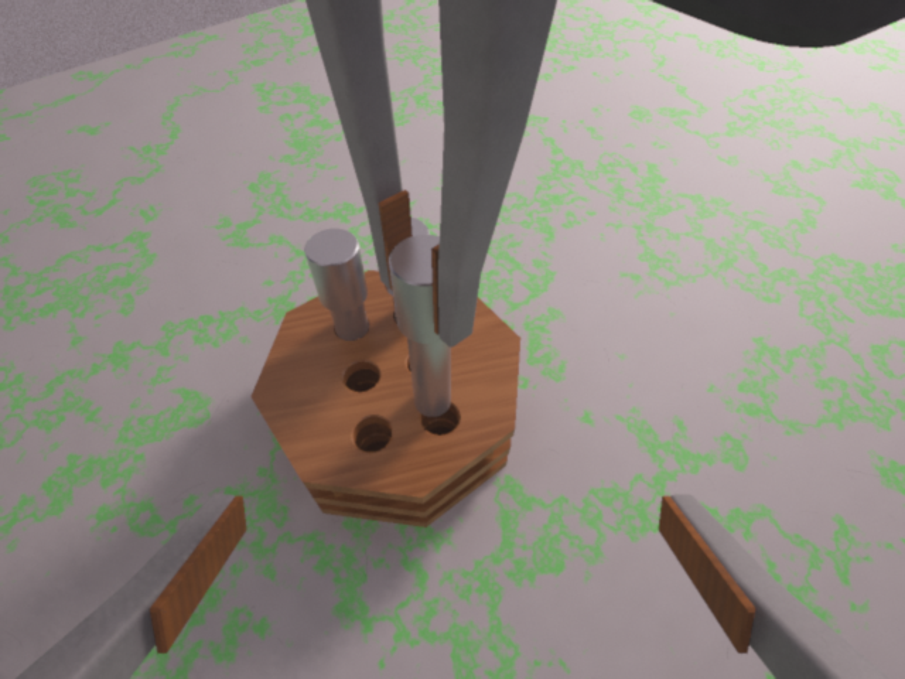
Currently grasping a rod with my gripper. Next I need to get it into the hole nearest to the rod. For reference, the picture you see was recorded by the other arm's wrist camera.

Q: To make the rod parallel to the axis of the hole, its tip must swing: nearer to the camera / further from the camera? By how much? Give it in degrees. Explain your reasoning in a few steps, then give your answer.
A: If it were straight, the rod would be seen about 29° from end-on
It's seen about 29° from end-on
Its rear end leans 29 - 29 = 0°
Answer: 0°
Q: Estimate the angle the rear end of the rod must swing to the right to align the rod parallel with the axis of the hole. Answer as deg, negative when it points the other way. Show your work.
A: Tip at (432, 400)
50 mm back along its center line: (428, 325)
If it were straight, that would be at (428, 324)
The difference has a component of 0.1 px to the right
At about 3.07 px/mm, that's 0.1 / 3.07 = 0.0 mm
Its rear end leans asin(0.0 / 50) = 0° that way
Answer: 0
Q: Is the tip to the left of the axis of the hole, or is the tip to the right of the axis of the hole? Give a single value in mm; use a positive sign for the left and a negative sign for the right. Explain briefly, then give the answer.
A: Tip at (432, 400), hole at (440, 417)
Gap along the axis ≈ 0.2 mm
Pushed straight in, it lands at (432, 400)
Its miss has a component of 6.7 px to the left
Scale that way ≈ 2.49 px/mm
Offset = 6.7 / 2.49 = 2.7 mm
Answer: +2.7
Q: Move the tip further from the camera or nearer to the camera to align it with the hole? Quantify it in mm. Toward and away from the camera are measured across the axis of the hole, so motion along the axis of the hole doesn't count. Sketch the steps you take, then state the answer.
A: Tip at (432, 400), hole at (440, 417)
Gap along the axis ≈ 0.2 mm
Pushed straight in, it lands at (432, 400)
Its miss has a component of 16.9 px further from the camera
Scale that way ≈ 2.21 px/mm
Offset = 16.9 / 2.21 = 7.6 mm
Answer: Nearer, 7.6 mm
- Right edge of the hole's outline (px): (458, 416)
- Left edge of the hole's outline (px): (421, 418)
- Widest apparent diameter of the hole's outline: 38 px
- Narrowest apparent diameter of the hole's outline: 34 px
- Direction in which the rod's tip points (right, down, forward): [-0.01, 0.59, 0.81]
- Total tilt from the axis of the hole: 0°
